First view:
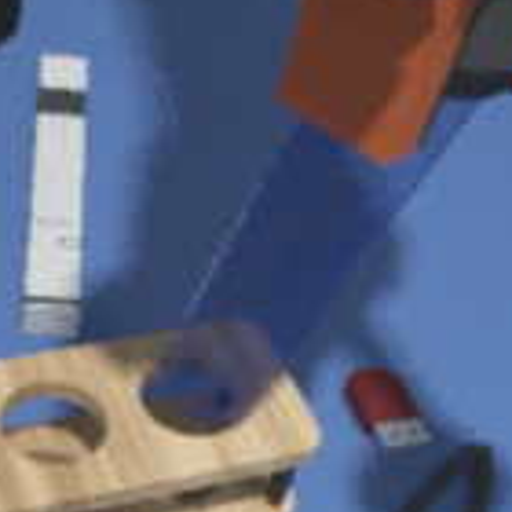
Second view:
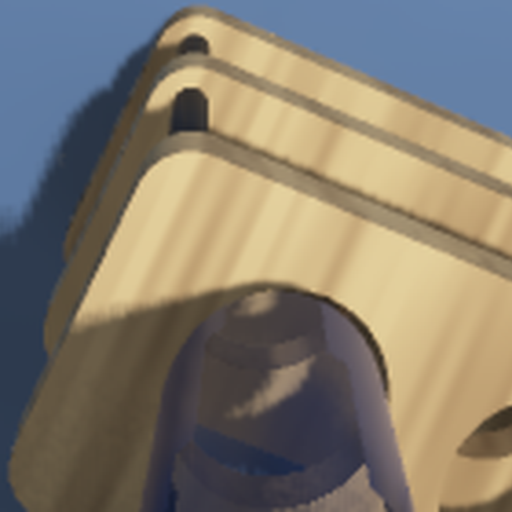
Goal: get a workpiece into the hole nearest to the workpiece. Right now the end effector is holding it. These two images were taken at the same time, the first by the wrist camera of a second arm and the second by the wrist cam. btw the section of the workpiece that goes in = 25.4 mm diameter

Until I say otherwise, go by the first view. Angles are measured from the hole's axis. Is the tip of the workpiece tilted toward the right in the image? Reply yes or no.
no

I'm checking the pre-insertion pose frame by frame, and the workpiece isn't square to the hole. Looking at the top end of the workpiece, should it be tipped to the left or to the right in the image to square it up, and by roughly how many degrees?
To the left, about 12°

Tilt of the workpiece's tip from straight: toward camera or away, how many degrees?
Away, 5°

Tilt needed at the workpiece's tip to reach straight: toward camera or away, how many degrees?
Toward, 5°

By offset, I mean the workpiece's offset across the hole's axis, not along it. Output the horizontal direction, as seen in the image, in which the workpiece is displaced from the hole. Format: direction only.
right

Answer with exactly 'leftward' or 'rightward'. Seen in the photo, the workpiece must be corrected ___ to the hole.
leftward

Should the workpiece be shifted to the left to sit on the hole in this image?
Yes
